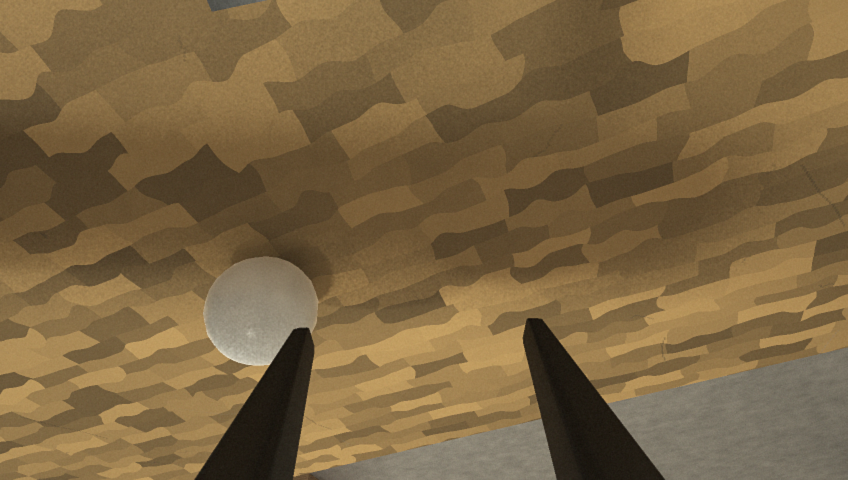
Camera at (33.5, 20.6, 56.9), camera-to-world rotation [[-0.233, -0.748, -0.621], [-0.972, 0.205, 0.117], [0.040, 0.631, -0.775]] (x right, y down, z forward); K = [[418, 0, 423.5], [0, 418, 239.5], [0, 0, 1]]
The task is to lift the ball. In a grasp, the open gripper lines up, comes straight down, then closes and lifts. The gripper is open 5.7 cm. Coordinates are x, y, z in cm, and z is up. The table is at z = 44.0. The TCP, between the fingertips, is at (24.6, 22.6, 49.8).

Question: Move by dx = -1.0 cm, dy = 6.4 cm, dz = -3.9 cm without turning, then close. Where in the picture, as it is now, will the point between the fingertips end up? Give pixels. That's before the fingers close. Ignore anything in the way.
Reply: (255, 297)

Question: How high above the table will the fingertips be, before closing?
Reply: 1.9 cm

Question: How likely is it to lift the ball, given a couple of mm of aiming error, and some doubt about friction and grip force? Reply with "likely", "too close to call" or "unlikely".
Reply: likely

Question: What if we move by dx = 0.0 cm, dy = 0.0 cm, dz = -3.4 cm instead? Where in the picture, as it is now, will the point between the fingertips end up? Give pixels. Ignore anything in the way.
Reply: (415, 250)

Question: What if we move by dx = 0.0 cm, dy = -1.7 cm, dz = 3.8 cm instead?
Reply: (509, 475)

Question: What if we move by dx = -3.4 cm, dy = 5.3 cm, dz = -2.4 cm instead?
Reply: (301, 363)
